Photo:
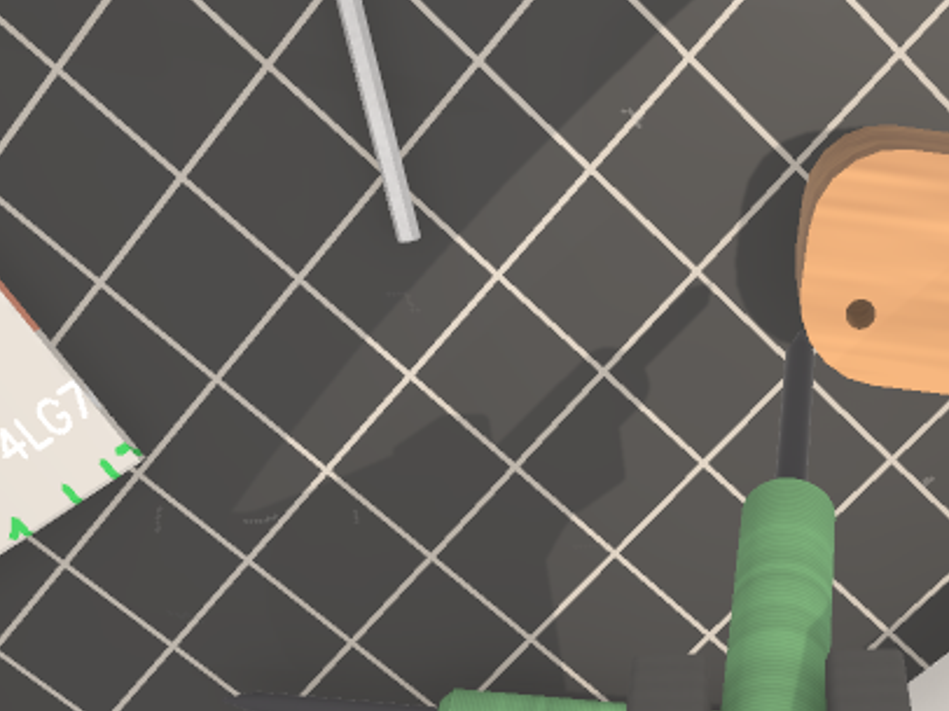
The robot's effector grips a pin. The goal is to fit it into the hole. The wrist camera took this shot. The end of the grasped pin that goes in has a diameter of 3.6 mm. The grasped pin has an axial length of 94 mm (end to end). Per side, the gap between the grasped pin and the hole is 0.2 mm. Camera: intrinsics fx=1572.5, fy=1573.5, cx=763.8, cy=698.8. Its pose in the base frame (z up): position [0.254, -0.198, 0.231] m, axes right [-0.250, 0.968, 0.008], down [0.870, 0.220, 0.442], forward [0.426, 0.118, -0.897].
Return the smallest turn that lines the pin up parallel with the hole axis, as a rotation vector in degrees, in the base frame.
[1, -19, 0]
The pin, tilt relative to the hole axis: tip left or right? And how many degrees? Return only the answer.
Right, 4°
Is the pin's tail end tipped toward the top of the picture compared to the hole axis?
No
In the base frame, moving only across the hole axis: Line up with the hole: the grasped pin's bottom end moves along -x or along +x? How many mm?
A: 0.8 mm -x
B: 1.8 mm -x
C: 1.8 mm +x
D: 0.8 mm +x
B
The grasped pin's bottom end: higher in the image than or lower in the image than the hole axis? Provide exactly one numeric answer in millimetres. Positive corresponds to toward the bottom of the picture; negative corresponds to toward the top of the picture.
-0.2
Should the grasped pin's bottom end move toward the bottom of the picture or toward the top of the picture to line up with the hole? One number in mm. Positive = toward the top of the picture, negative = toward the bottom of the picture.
-0.2
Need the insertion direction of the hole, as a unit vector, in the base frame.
[0.00, 0.00, -1.00]
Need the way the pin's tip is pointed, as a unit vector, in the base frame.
[-0.32, -0.02, -0.95]
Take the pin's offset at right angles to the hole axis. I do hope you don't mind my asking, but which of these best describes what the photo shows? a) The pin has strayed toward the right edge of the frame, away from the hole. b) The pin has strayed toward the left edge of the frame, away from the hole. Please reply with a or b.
b
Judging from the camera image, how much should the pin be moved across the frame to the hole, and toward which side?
7.9 mm toward the right
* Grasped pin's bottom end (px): (801, 331)
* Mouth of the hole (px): (860, 314)
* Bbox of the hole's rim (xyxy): [845, 299, 875, 329]
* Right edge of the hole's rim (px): (875, 314)
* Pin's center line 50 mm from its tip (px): (782, 598)
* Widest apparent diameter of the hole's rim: 30 px
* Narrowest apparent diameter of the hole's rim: 29 px
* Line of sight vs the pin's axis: 32°
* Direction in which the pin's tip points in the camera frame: [0.06, -0.70, 0.71]
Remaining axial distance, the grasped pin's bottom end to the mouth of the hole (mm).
Unclear when looking along the axis: probably 0 to 13 mm. A look from the side would settle it.
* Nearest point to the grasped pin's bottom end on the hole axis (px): (865, 332)
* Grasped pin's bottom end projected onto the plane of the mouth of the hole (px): (799, 313)
